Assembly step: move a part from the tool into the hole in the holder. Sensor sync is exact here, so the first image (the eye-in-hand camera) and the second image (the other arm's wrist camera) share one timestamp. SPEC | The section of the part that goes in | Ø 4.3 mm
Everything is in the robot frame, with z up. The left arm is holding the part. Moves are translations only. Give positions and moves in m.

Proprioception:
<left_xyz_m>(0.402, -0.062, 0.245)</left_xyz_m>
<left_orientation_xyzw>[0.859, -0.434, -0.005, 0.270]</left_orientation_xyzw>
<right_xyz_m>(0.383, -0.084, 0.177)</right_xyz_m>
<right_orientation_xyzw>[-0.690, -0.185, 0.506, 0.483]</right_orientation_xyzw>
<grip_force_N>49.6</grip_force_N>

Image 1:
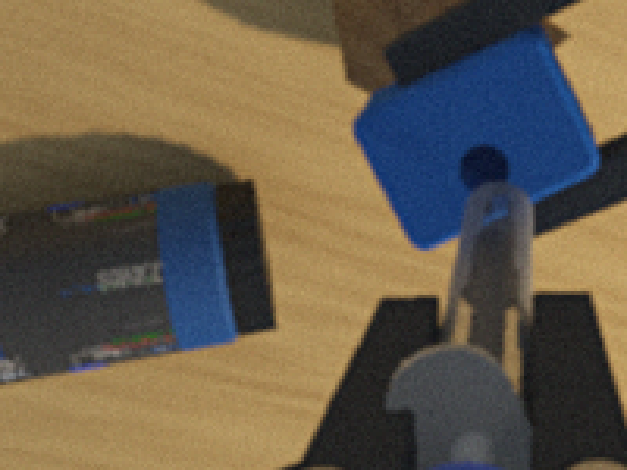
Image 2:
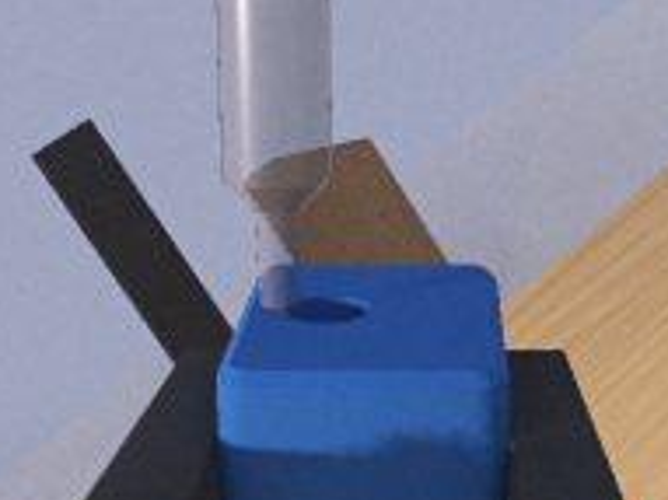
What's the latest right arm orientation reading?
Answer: [-0.690, -0.185, 0.506, 0.483]
